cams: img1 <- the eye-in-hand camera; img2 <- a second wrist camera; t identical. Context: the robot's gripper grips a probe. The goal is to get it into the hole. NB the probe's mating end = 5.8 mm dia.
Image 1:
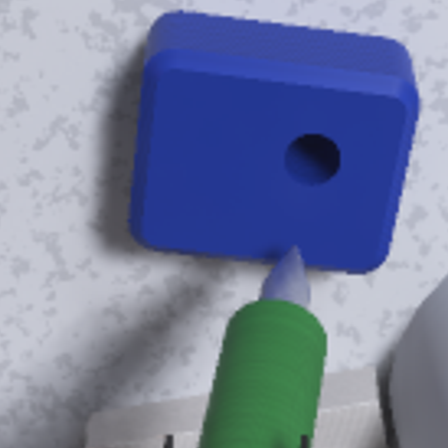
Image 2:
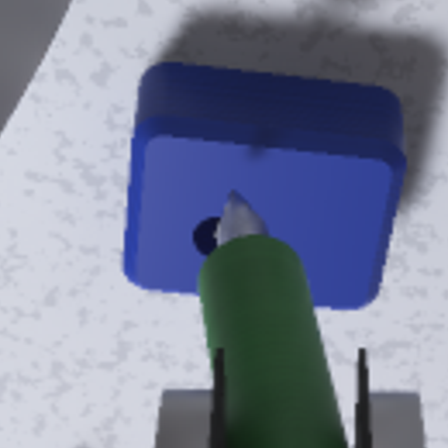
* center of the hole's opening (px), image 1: (312, 159)
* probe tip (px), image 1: (294, 248)
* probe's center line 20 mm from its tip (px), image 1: (273, 352)
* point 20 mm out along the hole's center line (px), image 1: (318, 244)
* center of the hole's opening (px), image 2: (220, 238)
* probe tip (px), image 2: (233, 193)
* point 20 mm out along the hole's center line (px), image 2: (214, 348)
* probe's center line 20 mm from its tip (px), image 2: (253, 290)
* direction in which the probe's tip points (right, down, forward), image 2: [-0.14, -0.60, 0.78]
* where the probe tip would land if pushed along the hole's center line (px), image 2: (234, 173)
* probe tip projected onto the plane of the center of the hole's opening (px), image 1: (293, 232)
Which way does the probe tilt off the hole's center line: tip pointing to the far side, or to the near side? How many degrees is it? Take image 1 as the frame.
5° to the near side
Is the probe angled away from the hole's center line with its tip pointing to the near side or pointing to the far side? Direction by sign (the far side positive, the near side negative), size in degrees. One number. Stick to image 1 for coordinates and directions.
-5
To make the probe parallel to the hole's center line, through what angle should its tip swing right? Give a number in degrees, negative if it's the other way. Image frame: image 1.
-8
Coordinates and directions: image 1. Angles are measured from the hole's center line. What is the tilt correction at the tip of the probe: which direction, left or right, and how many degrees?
Left, 8°
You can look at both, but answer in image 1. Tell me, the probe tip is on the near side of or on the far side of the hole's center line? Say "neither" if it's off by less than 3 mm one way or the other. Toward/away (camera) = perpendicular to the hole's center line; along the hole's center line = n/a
far side
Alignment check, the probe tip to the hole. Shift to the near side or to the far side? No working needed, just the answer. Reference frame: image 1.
near side
